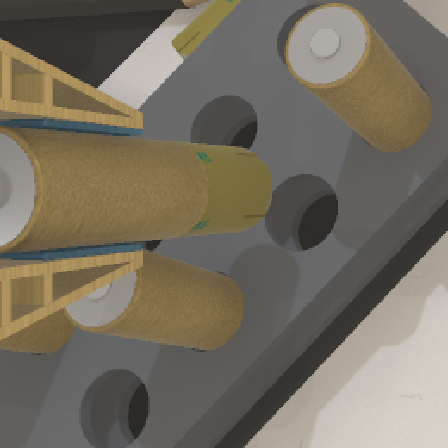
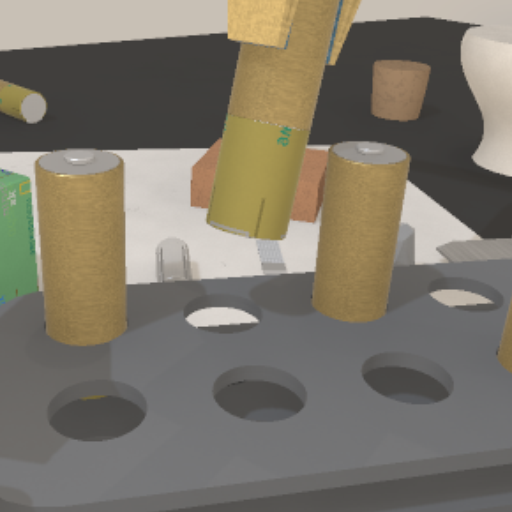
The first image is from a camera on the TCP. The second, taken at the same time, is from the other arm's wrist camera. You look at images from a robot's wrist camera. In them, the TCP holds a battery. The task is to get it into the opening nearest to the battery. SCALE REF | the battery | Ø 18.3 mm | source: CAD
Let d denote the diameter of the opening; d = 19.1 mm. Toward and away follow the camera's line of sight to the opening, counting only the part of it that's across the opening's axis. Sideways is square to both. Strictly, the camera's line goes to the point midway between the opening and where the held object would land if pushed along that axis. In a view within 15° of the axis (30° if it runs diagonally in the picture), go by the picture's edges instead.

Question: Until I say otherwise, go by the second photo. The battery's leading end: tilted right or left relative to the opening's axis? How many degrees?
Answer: Left, 9°

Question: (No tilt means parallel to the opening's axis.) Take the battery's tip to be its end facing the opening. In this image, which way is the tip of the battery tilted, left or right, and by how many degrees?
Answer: Left, 9 degrees

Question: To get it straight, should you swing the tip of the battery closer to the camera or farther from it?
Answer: farther

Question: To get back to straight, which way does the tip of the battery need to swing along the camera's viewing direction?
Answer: Away from the camera

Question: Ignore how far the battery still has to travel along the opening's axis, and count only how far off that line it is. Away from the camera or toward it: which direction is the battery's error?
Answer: Toward the camera.

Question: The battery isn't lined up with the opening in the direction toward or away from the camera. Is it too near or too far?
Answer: Too near
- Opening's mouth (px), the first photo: (301, 212)
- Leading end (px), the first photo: (235, 189)
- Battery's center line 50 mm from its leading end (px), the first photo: (65, 189)
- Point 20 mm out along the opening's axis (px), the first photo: (260, 189)
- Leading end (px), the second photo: (245, 230)
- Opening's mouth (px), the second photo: (222, 312)
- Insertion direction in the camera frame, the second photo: [-0.04, 0.90, 0.43]
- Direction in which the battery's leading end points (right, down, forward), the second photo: [-0.20, 0.95, 0.22]
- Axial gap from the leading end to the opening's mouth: 23 mm
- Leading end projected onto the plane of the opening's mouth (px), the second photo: (239, 317)
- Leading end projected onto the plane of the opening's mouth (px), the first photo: (283, 214)
